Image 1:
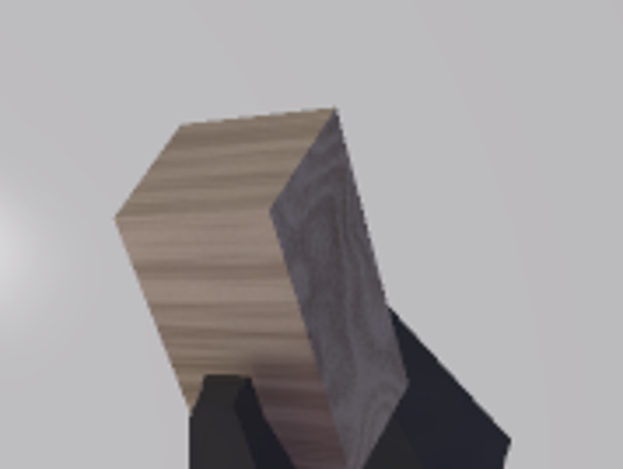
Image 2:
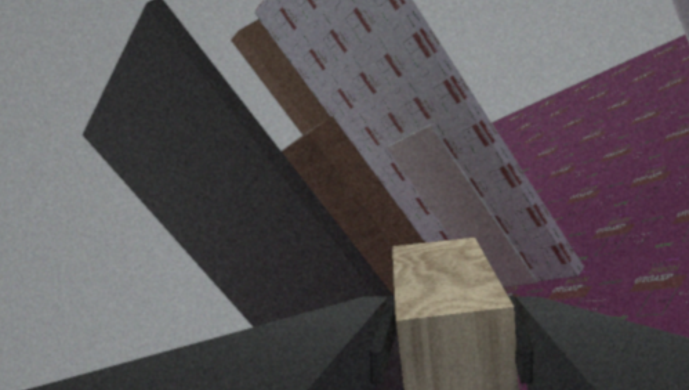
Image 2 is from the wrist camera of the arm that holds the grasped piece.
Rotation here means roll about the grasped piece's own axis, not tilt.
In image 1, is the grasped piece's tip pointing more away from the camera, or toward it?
Toward
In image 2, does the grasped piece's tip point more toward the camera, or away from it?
Away
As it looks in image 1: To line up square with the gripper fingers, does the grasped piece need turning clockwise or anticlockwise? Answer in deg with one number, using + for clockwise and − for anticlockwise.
-4.9
